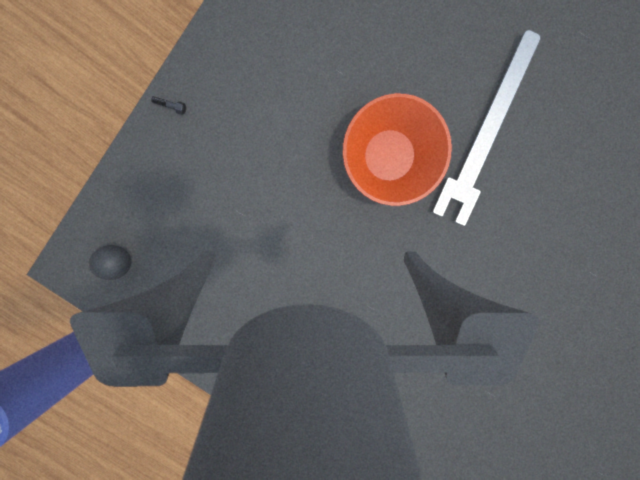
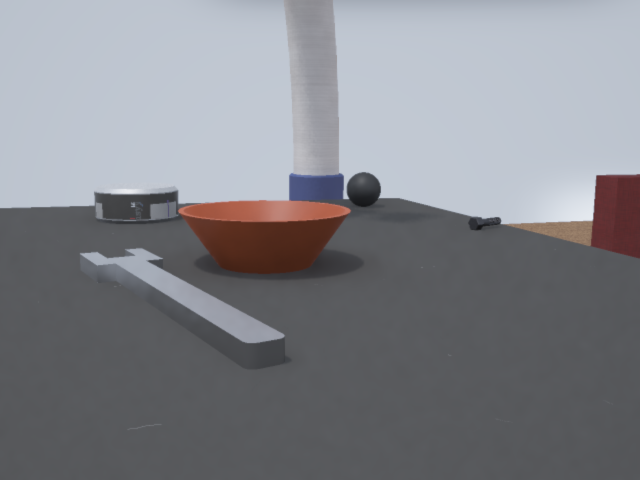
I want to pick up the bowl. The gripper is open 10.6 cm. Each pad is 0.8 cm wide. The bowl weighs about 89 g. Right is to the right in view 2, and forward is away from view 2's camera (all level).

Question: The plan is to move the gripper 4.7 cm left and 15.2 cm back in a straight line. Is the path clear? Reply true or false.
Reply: true
